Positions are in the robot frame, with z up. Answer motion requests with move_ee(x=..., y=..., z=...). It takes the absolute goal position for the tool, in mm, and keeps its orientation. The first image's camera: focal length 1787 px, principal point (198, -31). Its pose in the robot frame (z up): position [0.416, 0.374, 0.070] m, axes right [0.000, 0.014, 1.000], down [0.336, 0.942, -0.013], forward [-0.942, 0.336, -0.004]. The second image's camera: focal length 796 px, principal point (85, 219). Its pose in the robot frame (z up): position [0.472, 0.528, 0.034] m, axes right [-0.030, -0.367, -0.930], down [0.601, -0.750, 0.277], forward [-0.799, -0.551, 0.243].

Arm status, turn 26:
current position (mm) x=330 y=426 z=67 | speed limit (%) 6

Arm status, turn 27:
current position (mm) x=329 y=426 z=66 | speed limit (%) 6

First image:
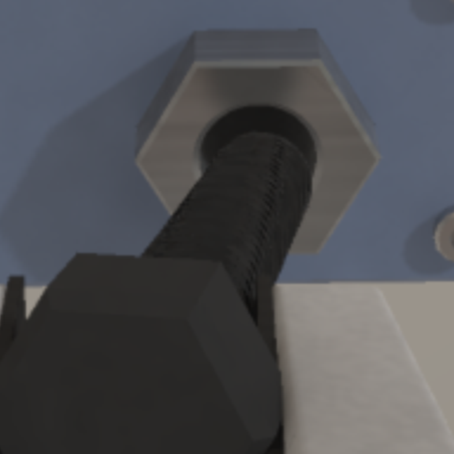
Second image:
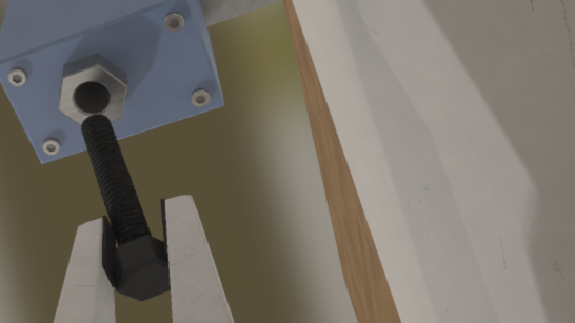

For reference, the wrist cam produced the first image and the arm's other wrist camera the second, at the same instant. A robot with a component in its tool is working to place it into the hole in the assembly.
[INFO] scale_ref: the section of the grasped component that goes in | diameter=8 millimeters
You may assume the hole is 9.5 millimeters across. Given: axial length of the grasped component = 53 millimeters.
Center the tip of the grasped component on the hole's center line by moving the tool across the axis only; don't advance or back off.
move_ee(x=329, y=429, z=66)
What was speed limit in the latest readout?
6%
